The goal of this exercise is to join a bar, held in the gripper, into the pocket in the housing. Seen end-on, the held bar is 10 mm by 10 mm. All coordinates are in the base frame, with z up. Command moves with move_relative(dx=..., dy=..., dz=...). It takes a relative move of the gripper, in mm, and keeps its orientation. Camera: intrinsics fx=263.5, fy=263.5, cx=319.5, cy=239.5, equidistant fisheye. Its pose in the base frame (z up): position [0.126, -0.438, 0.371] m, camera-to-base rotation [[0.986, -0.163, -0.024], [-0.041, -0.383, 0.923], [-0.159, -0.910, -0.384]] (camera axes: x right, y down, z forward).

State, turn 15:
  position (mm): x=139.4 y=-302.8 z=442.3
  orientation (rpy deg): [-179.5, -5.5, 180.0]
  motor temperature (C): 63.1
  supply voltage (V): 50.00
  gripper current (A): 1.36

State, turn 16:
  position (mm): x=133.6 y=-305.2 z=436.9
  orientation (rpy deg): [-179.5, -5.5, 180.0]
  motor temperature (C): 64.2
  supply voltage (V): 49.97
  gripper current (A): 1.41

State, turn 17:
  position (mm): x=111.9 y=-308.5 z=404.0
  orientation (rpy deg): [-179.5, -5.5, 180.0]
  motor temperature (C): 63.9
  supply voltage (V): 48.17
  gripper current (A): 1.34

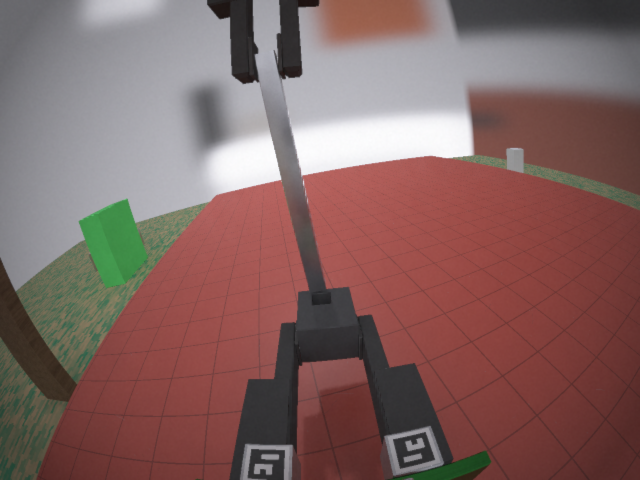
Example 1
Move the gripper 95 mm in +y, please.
move_relative(dx=0.0, dy=95.0, dz=0.0)
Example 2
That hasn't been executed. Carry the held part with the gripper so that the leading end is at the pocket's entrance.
move_relative(dx=1.5, dy=-9.9, dz=-2.1)
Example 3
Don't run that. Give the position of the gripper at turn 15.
x=139.4 y=-302.8 z=442.3
